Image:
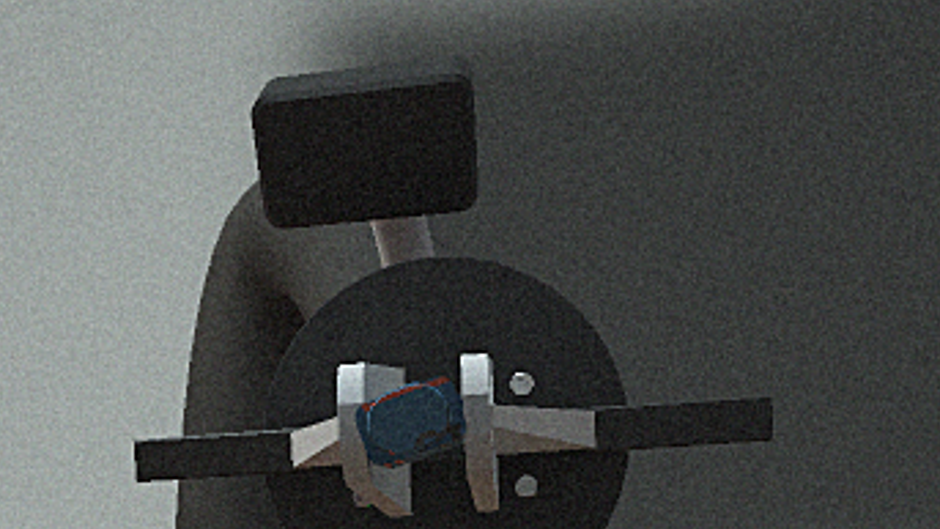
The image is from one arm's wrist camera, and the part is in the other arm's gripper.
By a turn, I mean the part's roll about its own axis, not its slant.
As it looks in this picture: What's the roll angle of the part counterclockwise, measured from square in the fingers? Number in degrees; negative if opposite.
16
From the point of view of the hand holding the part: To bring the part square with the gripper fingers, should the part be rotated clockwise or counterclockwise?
counterclockwise
